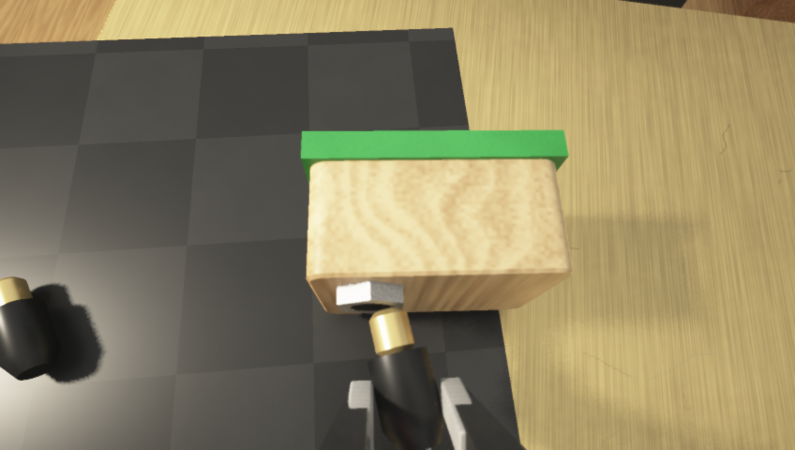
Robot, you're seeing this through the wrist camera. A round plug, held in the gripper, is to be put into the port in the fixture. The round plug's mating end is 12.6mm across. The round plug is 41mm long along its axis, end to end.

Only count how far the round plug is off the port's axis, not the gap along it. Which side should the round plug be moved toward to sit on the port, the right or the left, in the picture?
left
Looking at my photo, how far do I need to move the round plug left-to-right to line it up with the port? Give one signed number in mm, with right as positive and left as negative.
-5.1 mm
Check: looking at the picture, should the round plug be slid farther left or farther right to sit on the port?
Farther left
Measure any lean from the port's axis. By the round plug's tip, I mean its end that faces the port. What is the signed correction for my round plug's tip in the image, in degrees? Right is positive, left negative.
12.1°
